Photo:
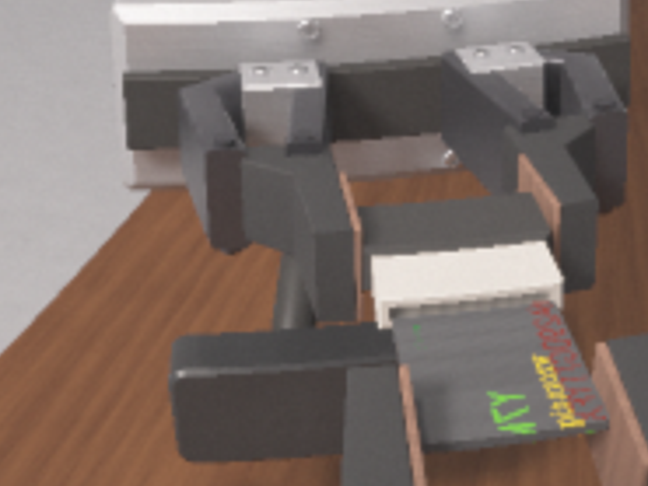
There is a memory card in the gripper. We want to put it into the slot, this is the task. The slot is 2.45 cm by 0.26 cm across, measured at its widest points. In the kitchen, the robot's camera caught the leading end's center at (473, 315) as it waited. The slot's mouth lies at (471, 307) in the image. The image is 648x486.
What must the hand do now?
It's lined up and straight, so push it straight in.
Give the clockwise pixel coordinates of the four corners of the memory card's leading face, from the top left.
(392, 316), (553, 299), (553, 310), (392, 327)
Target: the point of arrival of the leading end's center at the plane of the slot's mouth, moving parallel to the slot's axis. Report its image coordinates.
(471, 306)
